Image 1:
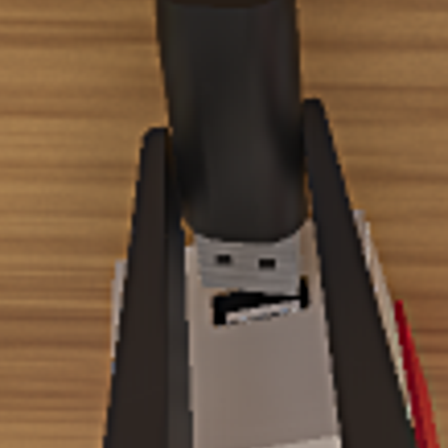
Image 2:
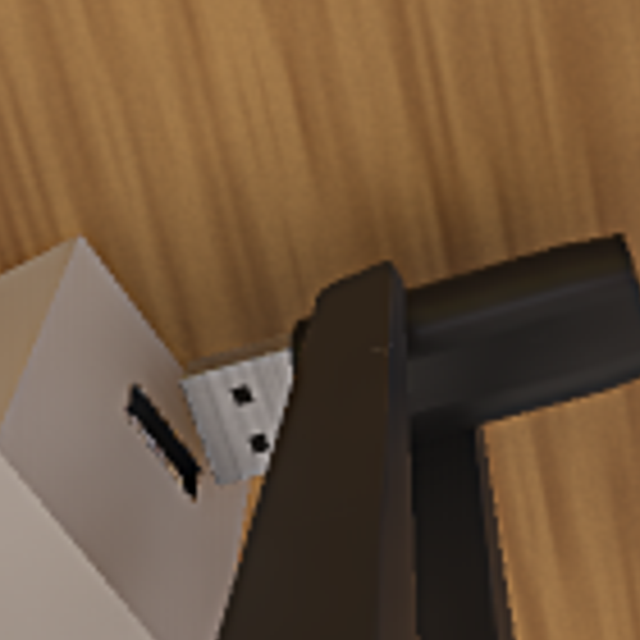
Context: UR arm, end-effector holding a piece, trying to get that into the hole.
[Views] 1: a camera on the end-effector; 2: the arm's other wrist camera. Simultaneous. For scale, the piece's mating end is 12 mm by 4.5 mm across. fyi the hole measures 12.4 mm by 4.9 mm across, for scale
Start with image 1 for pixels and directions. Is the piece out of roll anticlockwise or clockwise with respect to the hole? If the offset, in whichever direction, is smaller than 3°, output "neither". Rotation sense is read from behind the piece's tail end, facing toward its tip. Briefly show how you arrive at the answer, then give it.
Across its tip, its midline runs from [204, 274] to [299, 283]
Matched to the hole, that would run from [203, 282] to [300, 274]
So it's rolled about 13° clockwise
Answer: Clockwise
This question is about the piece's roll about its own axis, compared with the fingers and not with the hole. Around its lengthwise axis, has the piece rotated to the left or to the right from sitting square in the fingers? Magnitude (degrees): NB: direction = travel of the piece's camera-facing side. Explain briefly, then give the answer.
Across its tip, its midline runs from [204, 274] to [299, 283]
Square in the fingers, that would run from [203, 282] to [300, 274]
So it's rolled about 13° to the left
Answer: 13° left
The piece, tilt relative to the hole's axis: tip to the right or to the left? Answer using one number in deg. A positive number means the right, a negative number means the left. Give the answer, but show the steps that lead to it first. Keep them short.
Tip at [251, 278]
30 mm back along its center line: [234, 99]
If it were straight, that would be at [181, 107]
The difference has a component of 51.9 px to the right
At about 9.2 px/mm, that's 51.9 / 9.2 = 5.6 mm
Its tail end leans asin(5.6 / 30) = 11° that way, so its tip points to the left
Answer: -11
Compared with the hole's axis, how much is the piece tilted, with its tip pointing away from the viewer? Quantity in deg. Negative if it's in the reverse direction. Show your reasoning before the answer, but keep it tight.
If it were straight, the piece would be seen about 42° from end-on
It's seen about 40° from end-on
Its tail end leans 42 - 40 = 2° toward the viewer, so its tip points away from the viewer
Answer: 2
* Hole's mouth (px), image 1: [260, 301]
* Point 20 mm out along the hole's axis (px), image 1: [216, 196]
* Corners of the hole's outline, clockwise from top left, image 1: [212, 296], [306, 277], [309, 307], [213, 326]
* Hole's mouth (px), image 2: [164, 441]
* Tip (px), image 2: [202, 423]
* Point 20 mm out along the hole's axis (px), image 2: [331, 360]
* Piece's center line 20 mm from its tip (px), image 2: [388, 371]
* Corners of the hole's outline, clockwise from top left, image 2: [134, 382], [200, 467], [193, 500], [125, 413]
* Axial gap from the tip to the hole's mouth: 4.6 mm
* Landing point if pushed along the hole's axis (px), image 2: [165, 441]
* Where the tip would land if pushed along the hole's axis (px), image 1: [261, 301]
